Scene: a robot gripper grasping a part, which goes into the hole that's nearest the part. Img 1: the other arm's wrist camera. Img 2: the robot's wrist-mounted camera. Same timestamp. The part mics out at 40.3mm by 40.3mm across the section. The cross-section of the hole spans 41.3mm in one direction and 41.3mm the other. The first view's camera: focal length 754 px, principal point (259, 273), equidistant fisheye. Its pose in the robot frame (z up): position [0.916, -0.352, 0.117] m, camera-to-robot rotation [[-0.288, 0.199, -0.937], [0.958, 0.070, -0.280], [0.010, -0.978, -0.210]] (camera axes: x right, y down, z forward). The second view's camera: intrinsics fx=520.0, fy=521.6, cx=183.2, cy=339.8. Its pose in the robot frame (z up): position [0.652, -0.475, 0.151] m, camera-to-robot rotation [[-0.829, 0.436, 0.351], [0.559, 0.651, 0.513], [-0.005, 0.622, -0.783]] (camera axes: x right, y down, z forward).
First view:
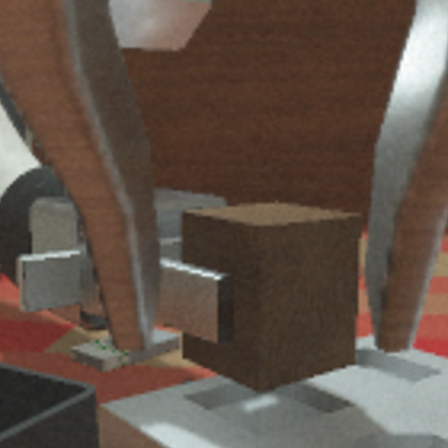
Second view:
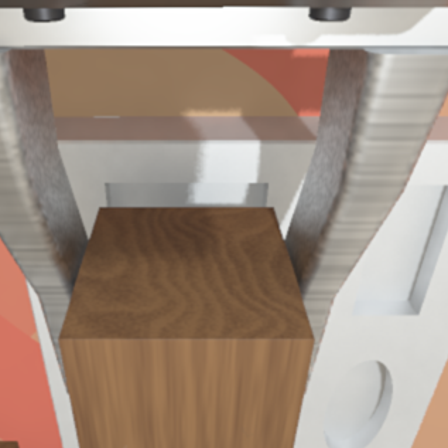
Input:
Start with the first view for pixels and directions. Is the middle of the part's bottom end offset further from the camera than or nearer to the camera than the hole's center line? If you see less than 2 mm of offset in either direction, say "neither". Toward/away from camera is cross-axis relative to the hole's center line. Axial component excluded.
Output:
neither
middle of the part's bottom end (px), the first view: (267, 361)
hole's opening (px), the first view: (267, 400)
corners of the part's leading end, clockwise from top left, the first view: (182, 357), (274, 336), (355, 365), (259, 393)
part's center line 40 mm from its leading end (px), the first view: (269, 241)
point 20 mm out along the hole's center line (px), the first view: (268, 344)
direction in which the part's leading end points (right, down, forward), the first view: [-0.01, 0.98, 0.21]
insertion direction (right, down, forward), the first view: [-0.01, 0.98, 0.21]
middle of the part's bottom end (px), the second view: (186, 281)
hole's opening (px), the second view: (186, 255)
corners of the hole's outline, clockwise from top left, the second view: (104, 182), (268, 182), (255, 316), (117, 316)
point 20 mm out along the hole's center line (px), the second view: (186, 296)
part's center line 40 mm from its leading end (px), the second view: (186, 391)
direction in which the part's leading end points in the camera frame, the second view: [0.00, -0.62, 0.78]
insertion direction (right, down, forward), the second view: [0.00, -0.62, 0.78]
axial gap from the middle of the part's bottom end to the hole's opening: 14 mm
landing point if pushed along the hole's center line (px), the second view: (186, 254)
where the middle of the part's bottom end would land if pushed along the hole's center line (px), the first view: (267, 400)
